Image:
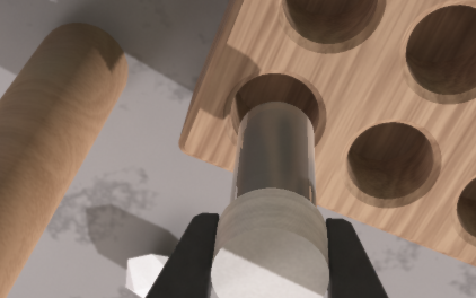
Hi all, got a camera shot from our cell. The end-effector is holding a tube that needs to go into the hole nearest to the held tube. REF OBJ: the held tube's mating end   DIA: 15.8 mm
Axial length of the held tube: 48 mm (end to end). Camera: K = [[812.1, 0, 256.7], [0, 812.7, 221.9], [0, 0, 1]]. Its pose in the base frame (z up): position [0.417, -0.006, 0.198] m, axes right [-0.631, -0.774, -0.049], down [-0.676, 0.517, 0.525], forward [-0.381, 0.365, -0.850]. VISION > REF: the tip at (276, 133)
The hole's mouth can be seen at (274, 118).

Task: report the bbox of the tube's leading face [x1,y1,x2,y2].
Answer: [242, 102, 309, 163]
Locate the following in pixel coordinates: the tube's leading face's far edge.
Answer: (273, 163)
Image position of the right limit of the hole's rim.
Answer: (319, 121)
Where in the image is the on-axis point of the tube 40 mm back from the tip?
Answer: (271, 246)
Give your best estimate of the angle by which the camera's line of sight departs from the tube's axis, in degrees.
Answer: 28°
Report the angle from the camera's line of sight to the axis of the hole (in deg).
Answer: 24°
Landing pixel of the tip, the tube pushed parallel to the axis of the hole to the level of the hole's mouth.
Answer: (277, 115)
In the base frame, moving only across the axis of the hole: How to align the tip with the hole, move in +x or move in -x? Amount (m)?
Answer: -x, 0.0002 m
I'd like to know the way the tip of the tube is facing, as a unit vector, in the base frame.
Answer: [0.04, -0.02, -1.00]
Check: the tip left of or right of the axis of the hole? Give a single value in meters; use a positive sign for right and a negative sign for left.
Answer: 0.0005
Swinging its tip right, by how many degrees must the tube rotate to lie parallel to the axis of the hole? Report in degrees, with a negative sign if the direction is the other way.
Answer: 1
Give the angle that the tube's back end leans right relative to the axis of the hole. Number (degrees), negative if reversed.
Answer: 1
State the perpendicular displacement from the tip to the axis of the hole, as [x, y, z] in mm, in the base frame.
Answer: [-0.2, 0.9, 0.0]
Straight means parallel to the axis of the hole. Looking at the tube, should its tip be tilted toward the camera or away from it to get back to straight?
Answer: away
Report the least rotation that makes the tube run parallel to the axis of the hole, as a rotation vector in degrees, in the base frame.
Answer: [1, 2, 0]
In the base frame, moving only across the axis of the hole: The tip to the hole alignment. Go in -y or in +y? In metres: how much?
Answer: +y, 0.0009 m
